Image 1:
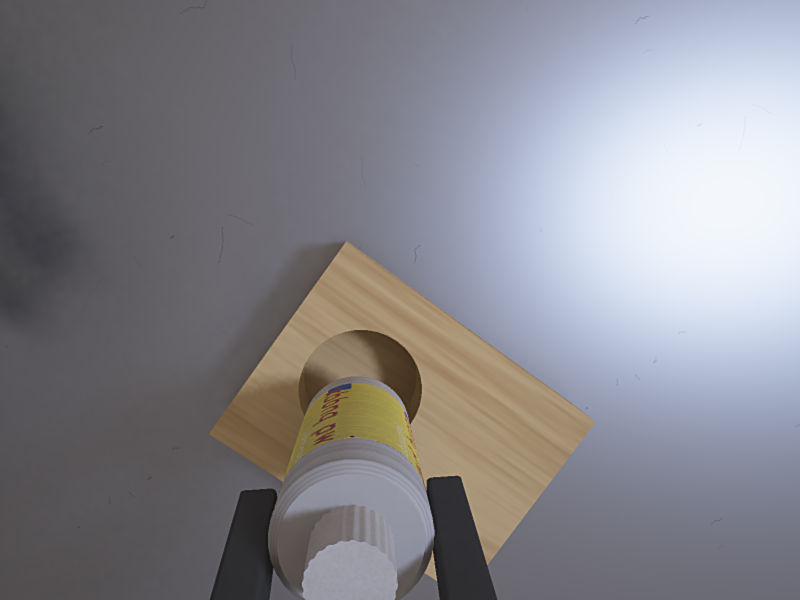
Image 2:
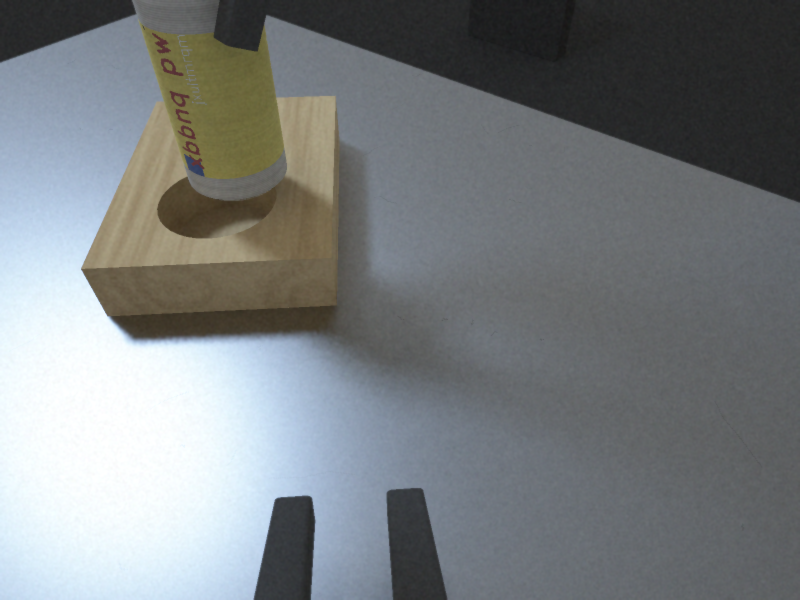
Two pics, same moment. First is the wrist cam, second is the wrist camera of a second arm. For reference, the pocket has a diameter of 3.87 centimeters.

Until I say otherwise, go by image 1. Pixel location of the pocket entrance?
[360, 390]
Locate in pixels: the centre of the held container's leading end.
[356, 425]
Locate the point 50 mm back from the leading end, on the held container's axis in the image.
[353, 505]
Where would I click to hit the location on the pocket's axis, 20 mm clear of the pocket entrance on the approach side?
[360, 410]
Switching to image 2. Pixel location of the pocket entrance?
[217, 200]
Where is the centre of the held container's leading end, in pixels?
[239, 175]
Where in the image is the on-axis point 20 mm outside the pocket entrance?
[202, 147]
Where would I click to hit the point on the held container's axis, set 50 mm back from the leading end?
[202, 17]
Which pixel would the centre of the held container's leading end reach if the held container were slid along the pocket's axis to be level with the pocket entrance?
[243, 191]
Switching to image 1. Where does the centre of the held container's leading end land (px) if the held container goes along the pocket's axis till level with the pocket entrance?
[356, 418]
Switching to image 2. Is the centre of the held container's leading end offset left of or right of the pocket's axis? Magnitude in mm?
Right, 8.9 mm
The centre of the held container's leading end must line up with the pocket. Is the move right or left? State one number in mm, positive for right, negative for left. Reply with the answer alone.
-8.9
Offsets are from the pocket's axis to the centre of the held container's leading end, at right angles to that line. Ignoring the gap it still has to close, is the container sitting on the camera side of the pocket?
No
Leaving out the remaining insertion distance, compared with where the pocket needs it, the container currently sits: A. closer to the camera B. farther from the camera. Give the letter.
B
